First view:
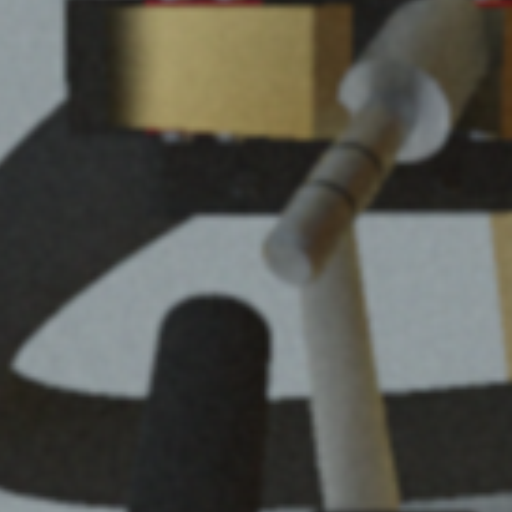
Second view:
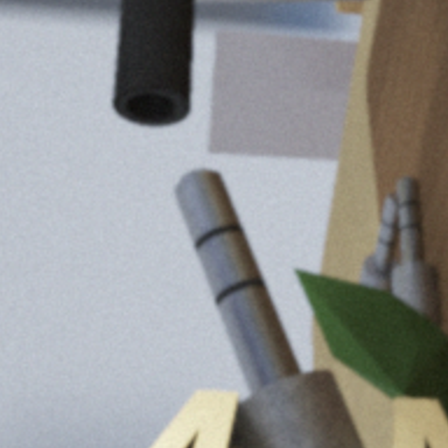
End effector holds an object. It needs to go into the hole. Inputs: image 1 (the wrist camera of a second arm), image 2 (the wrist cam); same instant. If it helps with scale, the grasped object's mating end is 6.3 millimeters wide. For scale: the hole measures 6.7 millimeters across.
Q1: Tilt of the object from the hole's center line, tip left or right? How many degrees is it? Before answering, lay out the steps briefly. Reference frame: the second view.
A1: Tip at (195, 178)
30 mm back along its center line: (281, 396)
If it were straight, that would be at (187, 417)
The difference has a component of 92.4 px right
At about 9.04 px/mm, that's 92.4 / 9.04 = 10.2 mm
Its back end leans asin(10.2 / 30) = 20° that way, so its tip points left
=> left, 20°
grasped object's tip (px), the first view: (288, 264)
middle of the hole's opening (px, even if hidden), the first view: (215, 338)
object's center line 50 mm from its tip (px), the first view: (447, 30)
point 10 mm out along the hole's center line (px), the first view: (224, 269)
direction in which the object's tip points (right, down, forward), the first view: [-0.37, 0.52, -0.77]
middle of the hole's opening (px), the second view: (152, 107)
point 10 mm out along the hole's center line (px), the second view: (147, 174)
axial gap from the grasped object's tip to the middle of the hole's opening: 10.8 mm
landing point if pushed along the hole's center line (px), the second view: (197, 105)
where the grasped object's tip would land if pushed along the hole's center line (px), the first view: (283, 338)
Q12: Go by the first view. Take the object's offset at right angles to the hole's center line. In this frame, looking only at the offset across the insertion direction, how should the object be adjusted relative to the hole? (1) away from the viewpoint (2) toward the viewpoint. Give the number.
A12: 1
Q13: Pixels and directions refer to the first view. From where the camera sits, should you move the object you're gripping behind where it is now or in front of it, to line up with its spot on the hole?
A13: Behind
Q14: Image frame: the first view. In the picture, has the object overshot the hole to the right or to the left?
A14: It has overshot to the right.
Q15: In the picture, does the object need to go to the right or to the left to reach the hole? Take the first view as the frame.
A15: It needs to go to the left.
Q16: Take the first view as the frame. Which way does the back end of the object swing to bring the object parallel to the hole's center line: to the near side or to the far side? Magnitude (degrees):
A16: far side, 2°
